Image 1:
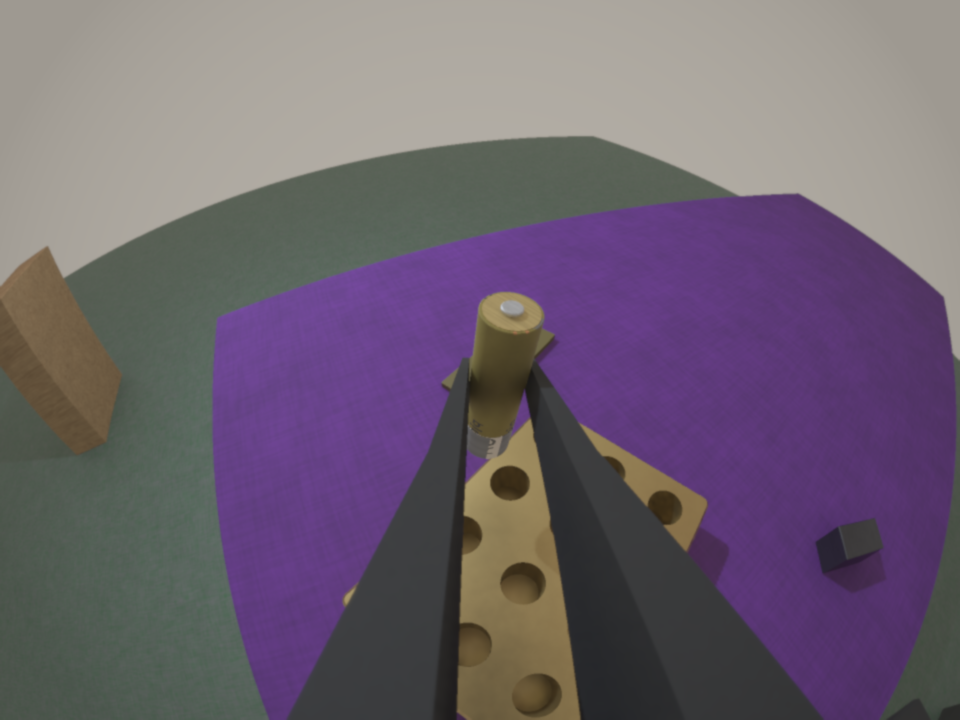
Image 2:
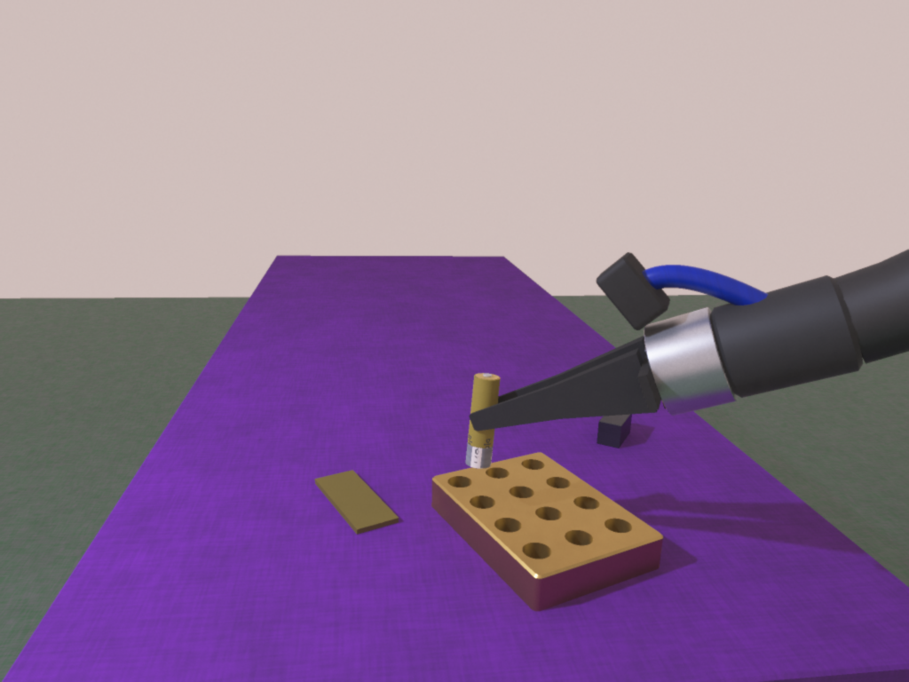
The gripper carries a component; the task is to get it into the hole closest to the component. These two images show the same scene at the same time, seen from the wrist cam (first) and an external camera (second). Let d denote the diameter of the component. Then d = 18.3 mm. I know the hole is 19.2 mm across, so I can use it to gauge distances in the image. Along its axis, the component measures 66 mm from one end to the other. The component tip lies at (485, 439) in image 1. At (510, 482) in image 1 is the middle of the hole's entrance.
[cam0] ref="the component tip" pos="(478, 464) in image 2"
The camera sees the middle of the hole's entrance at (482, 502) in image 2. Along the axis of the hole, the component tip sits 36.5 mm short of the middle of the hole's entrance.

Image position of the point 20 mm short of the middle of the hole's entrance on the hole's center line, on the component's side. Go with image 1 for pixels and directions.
(512, 461)

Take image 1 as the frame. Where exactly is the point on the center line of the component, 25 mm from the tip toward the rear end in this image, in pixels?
(493, 401)

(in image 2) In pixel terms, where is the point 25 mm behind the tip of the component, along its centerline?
(481, 430)

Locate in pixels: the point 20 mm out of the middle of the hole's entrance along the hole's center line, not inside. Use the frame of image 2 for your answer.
(483, 477)

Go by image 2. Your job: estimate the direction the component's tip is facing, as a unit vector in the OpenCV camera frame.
[-0.09, 0.98, 0.20]

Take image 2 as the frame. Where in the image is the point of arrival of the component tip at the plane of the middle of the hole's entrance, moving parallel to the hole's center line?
(476, 509)

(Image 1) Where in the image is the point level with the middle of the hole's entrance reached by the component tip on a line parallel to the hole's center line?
(484, 481)

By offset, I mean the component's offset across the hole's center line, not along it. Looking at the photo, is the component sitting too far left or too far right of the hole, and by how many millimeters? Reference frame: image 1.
Too far left, 11.9 mm

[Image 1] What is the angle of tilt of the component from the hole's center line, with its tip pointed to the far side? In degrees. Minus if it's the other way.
1.3
